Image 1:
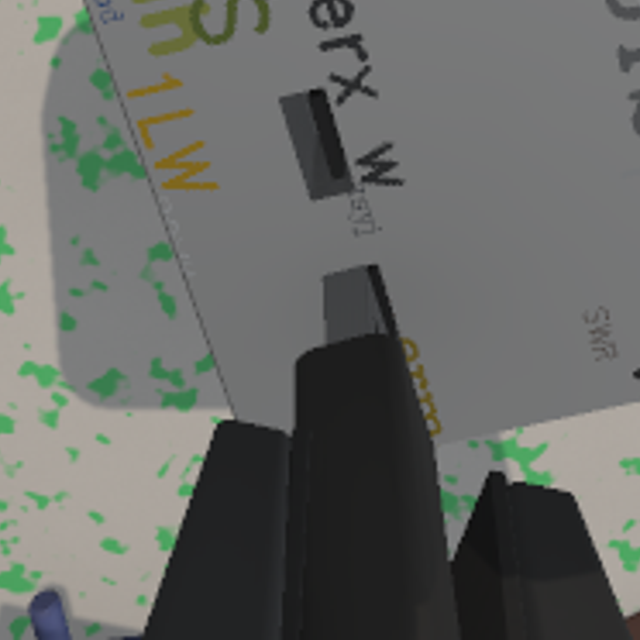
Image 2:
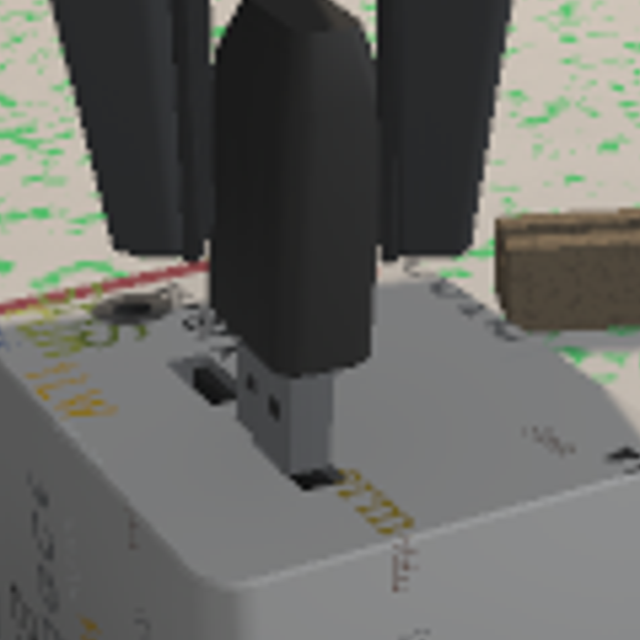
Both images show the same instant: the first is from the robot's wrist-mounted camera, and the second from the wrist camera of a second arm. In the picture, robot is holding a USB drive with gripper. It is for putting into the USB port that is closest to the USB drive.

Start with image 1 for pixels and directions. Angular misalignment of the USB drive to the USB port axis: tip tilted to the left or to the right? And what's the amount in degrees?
left, 4°
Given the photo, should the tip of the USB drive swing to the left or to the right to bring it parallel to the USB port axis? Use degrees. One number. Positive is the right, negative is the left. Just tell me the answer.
4
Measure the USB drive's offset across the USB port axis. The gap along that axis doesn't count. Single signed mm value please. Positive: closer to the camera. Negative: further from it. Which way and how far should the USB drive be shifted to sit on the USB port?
-1.5
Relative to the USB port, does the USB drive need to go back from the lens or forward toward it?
Back from the lens, 1.5 mm.
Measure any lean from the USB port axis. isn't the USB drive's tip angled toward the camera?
yes
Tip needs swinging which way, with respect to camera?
Away from the camera.
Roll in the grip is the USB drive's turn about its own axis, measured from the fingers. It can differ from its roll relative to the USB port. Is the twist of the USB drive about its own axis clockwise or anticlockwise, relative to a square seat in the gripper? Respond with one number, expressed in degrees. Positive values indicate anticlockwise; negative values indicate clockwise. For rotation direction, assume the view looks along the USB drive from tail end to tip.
31
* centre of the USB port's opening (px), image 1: [370, 315]
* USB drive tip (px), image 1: [358, 312]
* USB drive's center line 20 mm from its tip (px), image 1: [371, 479]
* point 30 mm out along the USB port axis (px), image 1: [369, 565]
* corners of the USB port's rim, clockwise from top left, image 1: [333, 273], [378, 263], [406, 357], [363, 367]
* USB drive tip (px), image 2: [281, 443]
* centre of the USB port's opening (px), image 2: [298, 460]
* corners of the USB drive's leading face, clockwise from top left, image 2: [233, 418], [276, 410], [330, 468], [287, 477]
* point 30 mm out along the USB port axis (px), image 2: [285, 165]
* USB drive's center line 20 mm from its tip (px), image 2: [290, 255]
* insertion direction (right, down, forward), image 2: [0.02, 0.93, 0.37]
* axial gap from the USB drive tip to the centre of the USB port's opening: 1.3 mm
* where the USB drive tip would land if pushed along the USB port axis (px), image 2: [282, 455]
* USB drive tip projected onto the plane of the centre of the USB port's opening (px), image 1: [358, 304]
